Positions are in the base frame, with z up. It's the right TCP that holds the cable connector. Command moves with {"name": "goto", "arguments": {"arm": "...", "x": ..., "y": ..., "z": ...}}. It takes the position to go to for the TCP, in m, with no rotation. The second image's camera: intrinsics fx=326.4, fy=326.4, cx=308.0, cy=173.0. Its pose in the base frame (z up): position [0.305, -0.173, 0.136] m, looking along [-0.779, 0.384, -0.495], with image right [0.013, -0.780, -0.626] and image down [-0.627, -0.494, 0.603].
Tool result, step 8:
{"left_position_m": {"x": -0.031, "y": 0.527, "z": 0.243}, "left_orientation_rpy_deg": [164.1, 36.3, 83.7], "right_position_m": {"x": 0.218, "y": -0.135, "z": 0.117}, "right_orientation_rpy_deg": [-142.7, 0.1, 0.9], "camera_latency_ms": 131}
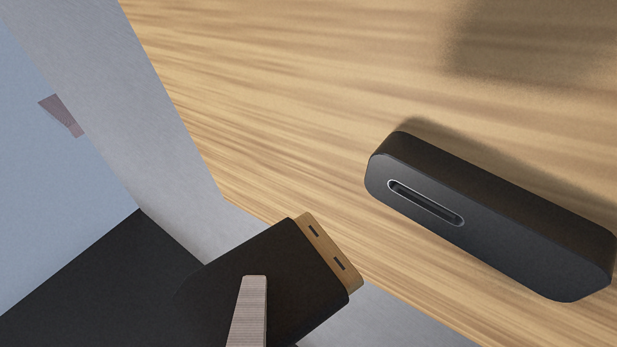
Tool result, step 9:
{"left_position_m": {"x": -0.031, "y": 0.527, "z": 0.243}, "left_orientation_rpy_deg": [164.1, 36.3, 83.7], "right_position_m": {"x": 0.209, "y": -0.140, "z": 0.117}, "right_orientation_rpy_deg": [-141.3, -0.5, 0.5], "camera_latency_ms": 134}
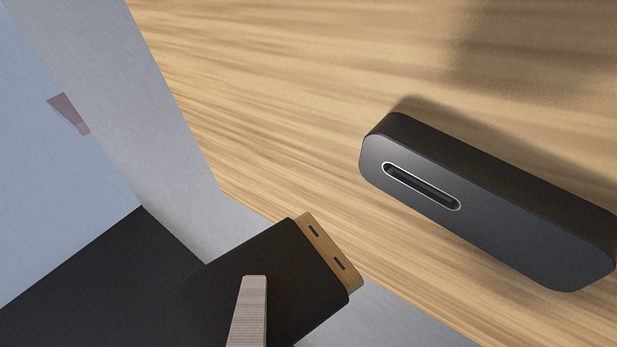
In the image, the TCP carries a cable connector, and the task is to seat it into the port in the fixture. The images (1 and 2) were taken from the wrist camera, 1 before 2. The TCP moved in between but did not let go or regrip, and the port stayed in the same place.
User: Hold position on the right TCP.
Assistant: {"name": "goto", "arguments": {"arm": "right", "x": 0.209, "y": -0.140, "z": 0.117}}
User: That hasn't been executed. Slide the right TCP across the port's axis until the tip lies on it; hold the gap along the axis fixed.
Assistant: {"name": "goto", "arguments": {"arm": "right", "x": 0.210, "y": -0.150, "z": 0.117}}
